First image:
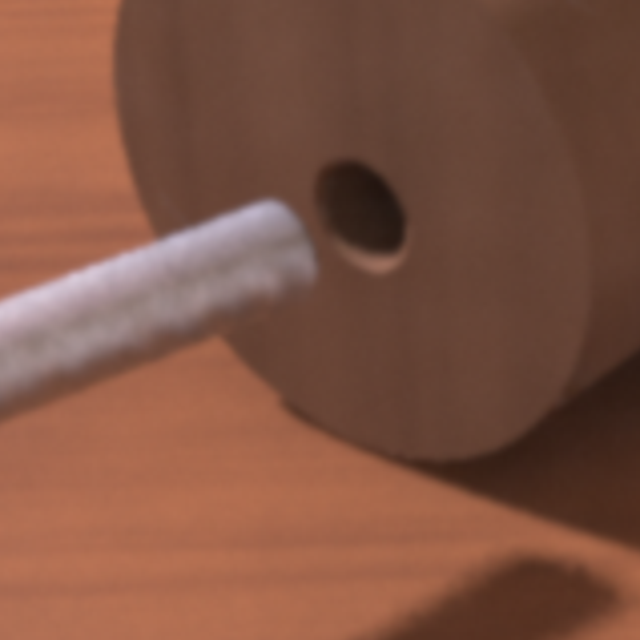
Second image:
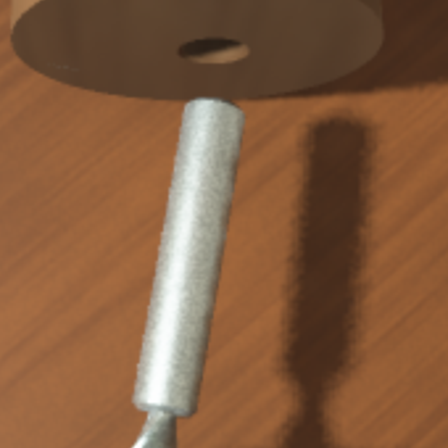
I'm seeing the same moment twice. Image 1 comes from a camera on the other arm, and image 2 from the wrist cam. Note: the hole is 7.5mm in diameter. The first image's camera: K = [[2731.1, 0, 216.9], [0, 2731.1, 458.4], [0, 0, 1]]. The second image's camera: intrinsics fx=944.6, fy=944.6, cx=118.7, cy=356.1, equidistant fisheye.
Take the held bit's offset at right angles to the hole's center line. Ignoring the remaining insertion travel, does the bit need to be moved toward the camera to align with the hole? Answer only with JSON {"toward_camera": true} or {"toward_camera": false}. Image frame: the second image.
{"toward_camera": false}
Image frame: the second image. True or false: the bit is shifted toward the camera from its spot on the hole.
True
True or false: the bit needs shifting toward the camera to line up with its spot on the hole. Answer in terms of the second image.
False
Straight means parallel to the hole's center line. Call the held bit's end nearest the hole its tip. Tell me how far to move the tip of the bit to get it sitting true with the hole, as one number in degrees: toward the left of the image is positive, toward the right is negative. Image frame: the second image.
10°
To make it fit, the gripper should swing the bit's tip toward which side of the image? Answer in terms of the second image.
Left
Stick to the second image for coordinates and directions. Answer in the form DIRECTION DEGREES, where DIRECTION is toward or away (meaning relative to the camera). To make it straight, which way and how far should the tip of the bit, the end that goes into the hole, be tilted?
toward 4
